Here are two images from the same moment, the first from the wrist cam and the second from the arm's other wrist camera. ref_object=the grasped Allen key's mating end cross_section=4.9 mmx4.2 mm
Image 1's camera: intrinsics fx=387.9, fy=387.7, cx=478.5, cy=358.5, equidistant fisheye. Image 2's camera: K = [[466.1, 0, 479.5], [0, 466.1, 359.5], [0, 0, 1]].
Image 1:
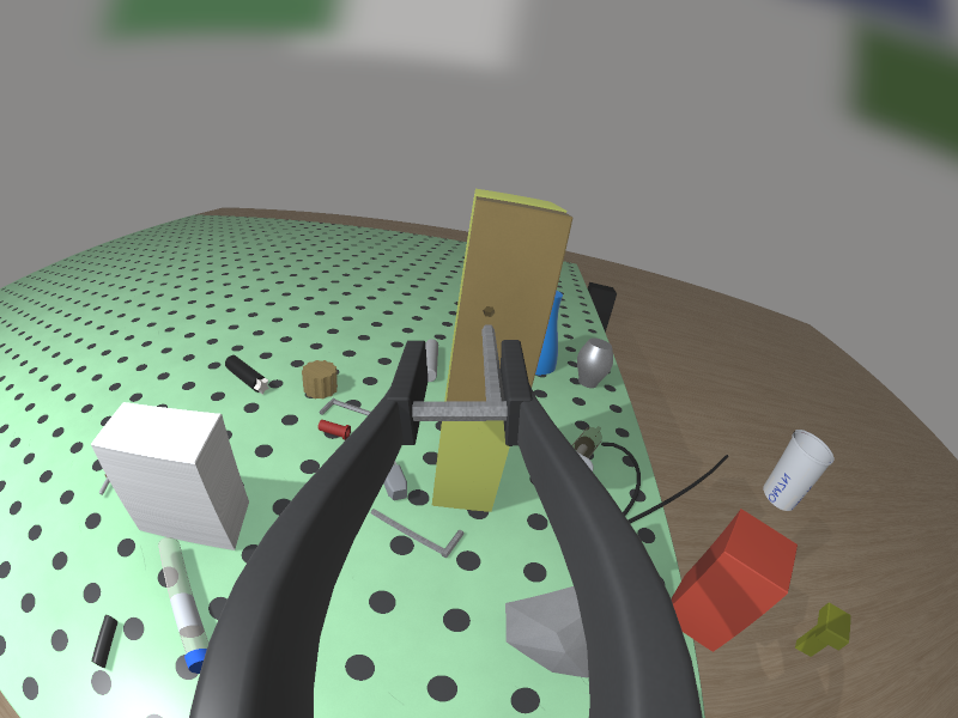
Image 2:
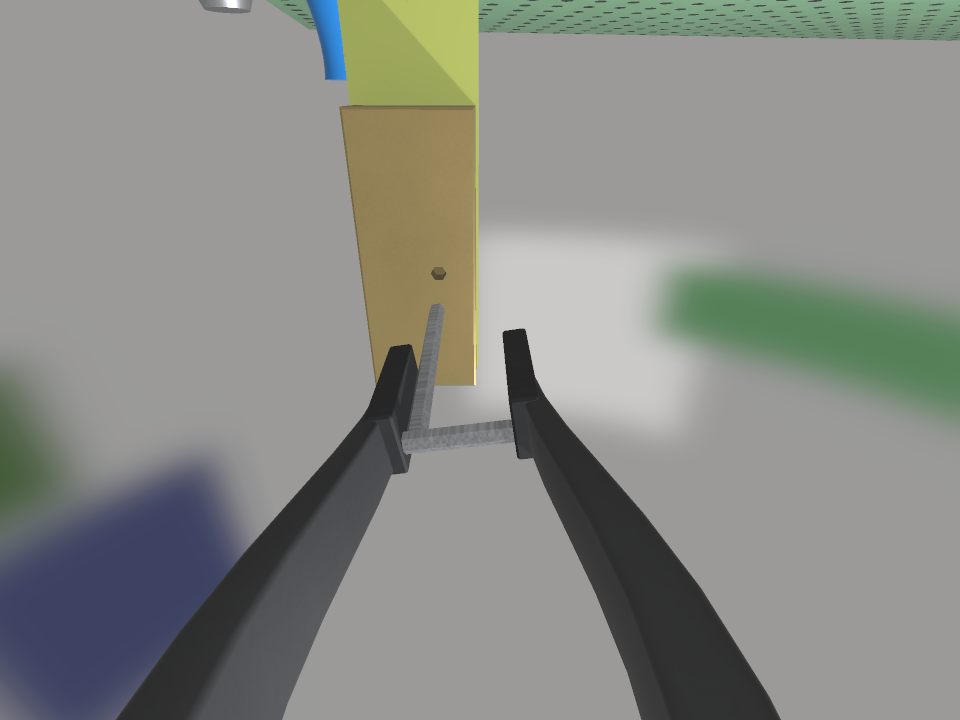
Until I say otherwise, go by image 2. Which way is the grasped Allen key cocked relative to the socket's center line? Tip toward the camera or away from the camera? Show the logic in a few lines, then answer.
If it were straight, the grasped Allen key would be seen about 24° from end-on
It's seen about 28° from end-on
Its back end leans 28 - 24 = 4° away from the camera, so its tip points toward the camera
Answer: Toward

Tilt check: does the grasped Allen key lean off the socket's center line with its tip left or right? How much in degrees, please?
Left, 1 degree

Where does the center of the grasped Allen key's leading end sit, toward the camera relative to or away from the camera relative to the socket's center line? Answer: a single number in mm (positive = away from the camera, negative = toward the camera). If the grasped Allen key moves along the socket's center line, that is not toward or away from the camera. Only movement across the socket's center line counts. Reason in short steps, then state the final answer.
Image 2: tip at (437, 309), socket at (438, 273)
Image 1: tip at (488, 329), socket at (489, 311)
Let g be the gap along the axis, d the offset away from image 2's camera, and s the offset to the right in image 2
s ≈ 2.1 mm
In image 2 it looks 11.0 mm out along the axis: 0.34 g + 0.94 d - 0.02 s = 11.0
In image 1 it looks 6.8 mm out along the axis: 0.37 g - 0.83 d - 0.42 s = 6.8
Solving: g = 26.0 mm, d = 2.3 mm
Answer: 2.3

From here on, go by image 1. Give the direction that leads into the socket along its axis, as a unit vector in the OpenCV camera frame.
[0.00, -0.48, 0.88]

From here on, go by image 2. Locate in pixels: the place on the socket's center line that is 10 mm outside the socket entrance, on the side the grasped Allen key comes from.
(436, 283)

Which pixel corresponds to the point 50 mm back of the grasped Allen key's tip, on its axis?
(420, 413)

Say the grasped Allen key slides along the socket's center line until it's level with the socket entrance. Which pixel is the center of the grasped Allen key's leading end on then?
(442, 280)

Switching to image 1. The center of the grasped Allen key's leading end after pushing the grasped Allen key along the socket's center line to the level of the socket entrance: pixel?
(486, 305)

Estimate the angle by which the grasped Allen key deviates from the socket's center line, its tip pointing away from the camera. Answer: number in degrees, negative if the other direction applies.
4

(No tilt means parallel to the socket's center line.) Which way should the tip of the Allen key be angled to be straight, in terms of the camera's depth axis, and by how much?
Toward the camera, 4°
